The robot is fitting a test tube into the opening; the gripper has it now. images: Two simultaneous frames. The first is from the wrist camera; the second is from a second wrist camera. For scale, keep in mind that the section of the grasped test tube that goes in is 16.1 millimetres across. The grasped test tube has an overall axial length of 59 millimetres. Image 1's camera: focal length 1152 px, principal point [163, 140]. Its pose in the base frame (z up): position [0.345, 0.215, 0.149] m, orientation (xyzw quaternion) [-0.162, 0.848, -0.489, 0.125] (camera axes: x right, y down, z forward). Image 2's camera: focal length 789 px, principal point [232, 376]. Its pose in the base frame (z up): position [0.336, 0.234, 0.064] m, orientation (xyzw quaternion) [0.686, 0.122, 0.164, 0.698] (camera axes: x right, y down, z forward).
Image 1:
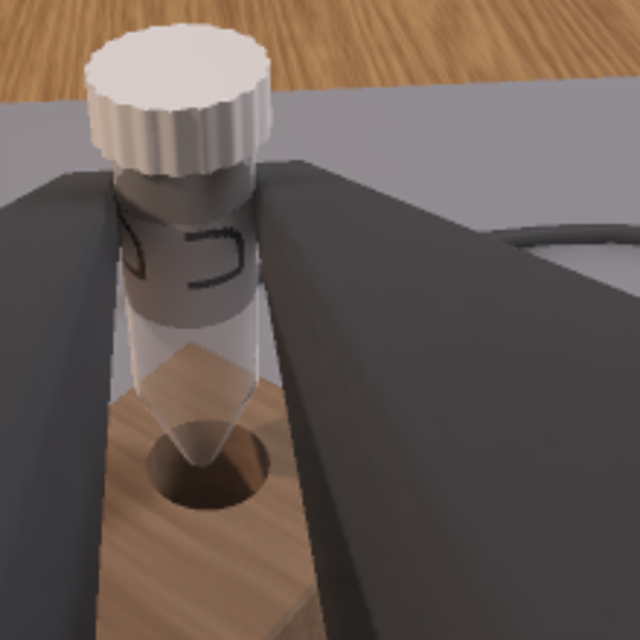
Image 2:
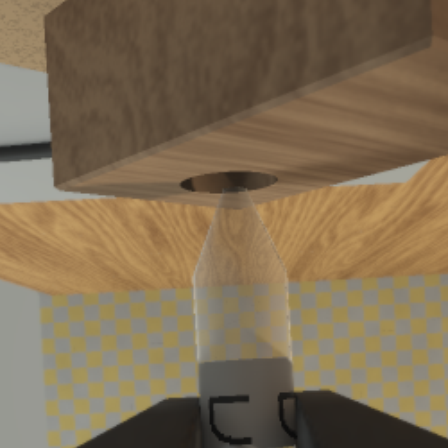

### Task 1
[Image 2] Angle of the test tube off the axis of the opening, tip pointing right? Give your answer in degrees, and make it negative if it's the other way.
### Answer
0

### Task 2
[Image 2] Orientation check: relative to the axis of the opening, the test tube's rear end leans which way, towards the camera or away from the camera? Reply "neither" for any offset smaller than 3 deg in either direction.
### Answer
neither

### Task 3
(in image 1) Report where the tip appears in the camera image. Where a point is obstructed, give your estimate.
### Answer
[200, 455]

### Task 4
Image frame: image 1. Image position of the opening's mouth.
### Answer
[208, 463]

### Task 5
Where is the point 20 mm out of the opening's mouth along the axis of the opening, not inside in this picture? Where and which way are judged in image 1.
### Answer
[202, 347]

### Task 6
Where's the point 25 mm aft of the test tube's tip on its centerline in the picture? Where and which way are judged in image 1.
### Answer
[192, 311]

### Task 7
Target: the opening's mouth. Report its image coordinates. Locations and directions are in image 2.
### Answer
[228, 182]

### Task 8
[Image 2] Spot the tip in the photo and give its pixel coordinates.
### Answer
[234, 189]

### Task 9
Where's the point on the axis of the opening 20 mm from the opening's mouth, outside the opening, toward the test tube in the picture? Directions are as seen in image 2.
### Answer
[235, 300]

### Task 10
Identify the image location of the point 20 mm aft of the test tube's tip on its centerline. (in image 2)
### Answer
[241, 306]

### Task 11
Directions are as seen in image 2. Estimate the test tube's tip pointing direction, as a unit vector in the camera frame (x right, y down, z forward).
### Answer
[-0.06, -1.00, 0.01]

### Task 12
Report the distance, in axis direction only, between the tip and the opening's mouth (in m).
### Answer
0.0011

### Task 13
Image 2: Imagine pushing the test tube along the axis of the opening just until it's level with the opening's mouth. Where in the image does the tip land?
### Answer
[234, 183]

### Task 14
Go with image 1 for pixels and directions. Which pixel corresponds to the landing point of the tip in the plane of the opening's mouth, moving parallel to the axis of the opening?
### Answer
[201, 461]
